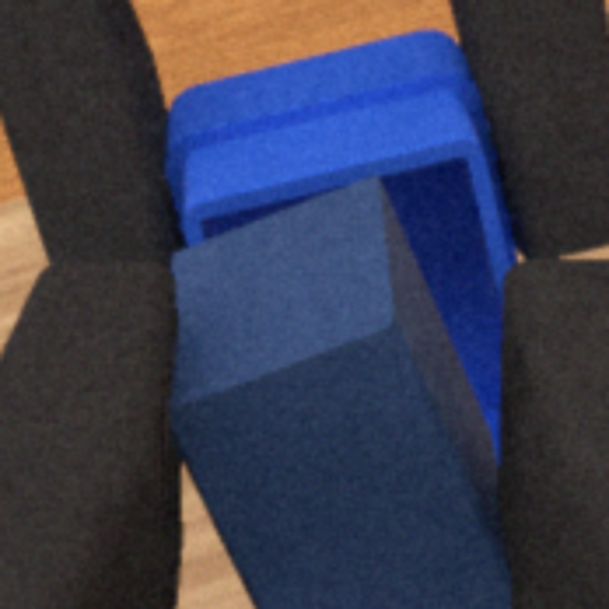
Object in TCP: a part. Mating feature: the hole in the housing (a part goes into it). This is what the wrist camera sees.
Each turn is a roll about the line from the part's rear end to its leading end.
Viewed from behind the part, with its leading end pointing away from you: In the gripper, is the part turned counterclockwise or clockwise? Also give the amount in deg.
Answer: counterclockwise, 23°
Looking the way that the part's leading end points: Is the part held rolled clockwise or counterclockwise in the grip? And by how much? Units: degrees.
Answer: counterclockwise, 23°
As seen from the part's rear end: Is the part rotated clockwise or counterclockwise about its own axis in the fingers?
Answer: counterclockwise
